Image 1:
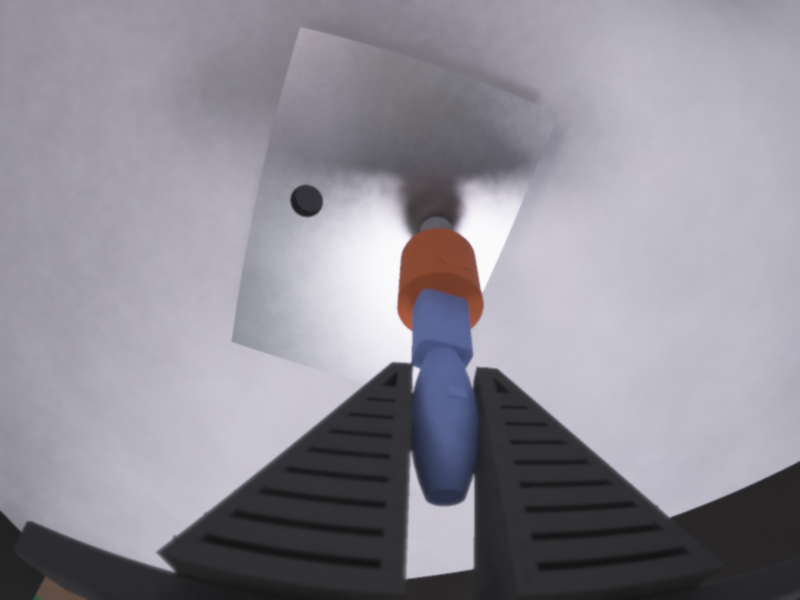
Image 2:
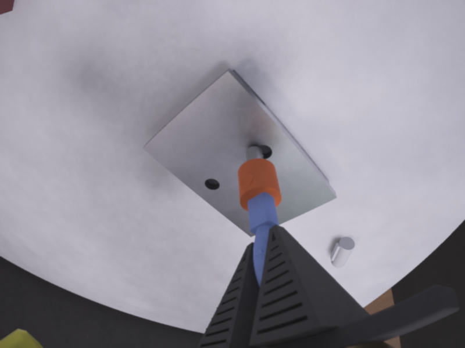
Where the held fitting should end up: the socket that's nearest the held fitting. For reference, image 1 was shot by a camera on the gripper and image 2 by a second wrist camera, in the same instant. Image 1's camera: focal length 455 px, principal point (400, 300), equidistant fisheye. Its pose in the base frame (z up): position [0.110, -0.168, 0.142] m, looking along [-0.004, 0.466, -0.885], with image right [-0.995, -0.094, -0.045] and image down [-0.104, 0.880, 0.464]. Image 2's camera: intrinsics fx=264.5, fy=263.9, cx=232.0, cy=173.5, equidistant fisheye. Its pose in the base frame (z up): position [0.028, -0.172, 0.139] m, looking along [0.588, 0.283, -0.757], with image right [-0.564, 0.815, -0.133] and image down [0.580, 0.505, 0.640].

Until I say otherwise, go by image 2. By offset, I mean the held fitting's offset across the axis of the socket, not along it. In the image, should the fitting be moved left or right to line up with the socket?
Right

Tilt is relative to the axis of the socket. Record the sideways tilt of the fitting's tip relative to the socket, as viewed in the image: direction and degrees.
Left, 10°

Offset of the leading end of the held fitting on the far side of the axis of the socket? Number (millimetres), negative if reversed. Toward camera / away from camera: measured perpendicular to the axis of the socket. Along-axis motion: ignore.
-0.4

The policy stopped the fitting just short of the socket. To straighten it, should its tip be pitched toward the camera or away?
Its tip should be pitched away from the camera.

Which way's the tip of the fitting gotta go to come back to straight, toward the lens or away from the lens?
Away
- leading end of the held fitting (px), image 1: (436, 230)
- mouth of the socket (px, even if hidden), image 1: (443, 244)
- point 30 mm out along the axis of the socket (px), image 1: (448, 289)
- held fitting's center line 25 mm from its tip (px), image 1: (439, 282)
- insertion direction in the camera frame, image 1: [0.05, -0.46, 0.88]
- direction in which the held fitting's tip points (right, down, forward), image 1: [0.04, -0.63, 0.78]
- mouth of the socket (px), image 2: (263, 152)
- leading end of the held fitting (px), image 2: (253, 152)
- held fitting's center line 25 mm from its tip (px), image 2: (258, 185)
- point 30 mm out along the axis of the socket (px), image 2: (260, 188)
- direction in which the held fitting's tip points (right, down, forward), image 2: [-0.04, -0.71, 0.70]
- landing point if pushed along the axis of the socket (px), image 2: (254, 150)
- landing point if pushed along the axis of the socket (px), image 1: (436, 228)
